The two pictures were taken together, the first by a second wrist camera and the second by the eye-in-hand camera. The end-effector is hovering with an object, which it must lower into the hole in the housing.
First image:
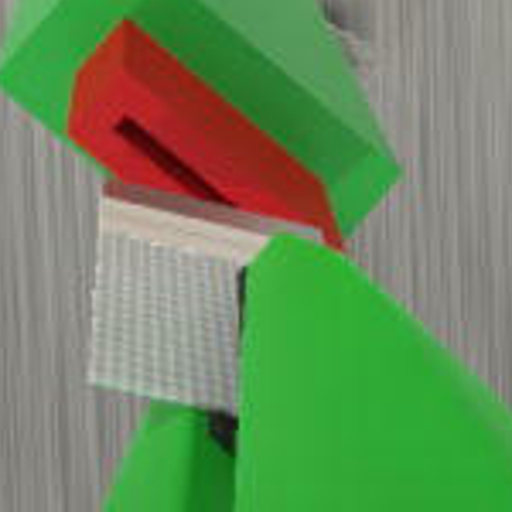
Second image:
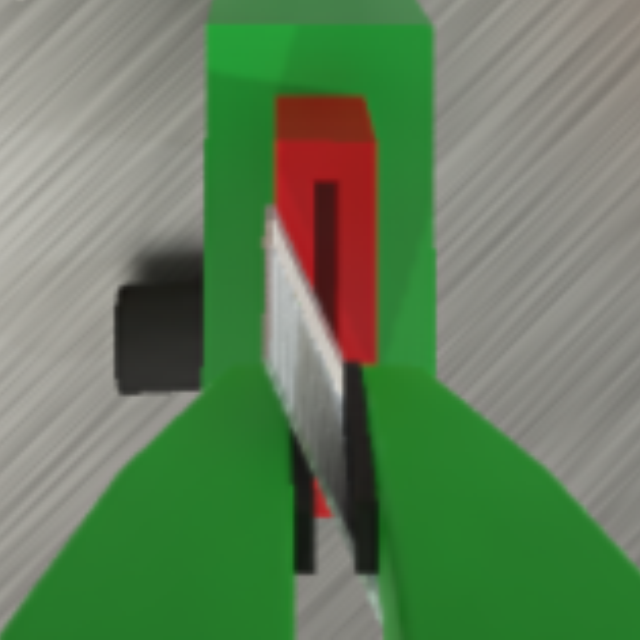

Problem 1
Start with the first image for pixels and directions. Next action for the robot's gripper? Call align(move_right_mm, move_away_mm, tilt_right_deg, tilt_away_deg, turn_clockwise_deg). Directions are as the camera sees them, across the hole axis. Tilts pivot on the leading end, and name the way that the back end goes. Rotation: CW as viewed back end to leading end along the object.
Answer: align(-0.2, -0.2, 0, 0, 25)

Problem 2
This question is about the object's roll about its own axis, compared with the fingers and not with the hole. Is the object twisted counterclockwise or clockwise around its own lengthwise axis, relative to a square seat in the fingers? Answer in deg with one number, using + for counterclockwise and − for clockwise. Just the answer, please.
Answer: 25
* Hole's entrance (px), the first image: (208, 196)
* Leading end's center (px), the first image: (211, 206)
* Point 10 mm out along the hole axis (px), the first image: (214, 249)
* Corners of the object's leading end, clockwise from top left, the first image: (105, 176), (318, 228), (316, 236), (103, 184)
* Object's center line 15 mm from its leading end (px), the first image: (223, 293)
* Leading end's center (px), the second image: (326, 332)
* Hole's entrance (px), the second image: (325, 327)
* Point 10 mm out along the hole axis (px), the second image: (330, 380)
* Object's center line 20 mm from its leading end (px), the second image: (337, 452)
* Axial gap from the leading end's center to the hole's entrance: 1.8 mm
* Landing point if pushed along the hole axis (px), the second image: (325, 323)
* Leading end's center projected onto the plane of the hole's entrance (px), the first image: (210, 198)
